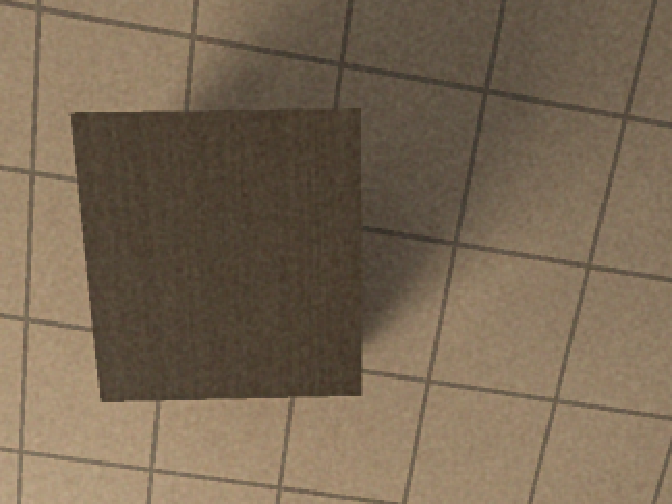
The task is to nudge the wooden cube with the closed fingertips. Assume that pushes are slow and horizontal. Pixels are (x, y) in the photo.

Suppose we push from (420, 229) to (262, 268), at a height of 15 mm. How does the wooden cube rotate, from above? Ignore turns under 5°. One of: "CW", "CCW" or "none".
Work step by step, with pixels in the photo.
In the photo, it goes mostly left.
The center of mass is at (236, 268). Projected to the push's height, it's at (241, 270).
The push's line passes through the center of mass.
Pushing left, through the center of mass, slides it with almost no turn.
Answer: none
